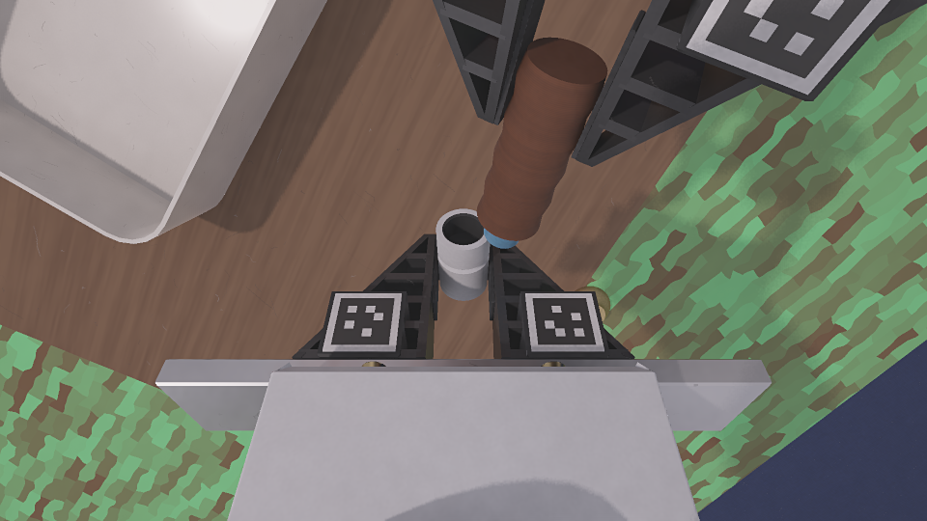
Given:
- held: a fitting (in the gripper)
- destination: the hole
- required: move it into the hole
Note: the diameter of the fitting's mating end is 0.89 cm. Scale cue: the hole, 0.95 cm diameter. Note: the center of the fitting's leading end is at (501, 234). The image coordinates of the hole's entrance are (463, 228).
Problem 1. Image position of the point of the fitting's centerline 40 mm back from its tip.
(557, 87)

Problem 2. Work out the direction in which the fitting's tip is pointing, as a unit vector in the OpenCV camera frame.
[-0.18, 0.59, 0.78]

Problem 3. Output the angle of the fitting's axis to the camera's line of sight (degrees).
43°

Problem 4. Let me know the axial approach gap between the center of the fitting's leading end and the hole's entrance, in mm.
1 mm

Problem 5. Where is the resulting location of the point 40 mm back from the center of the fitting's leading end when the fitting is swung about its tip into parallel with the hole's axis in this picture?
(516, 83)

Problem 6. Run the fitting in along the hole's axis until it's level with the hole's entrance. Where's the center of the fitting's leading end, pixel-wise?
(501, 238)

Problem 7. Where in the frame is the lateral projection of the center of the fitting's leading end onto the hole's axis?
(463, 225)

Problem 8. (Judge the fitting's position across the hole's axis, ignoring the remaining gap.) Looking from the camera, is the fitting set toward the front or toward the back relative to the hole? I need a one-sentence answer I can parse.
It is set toward the front.

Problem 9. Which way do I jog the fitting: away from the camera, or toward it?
away

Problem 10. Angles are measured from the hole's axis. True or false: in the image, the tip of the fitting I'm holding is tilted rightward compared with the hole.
False

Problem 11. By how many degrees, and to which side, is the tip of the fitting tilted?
10° to the left
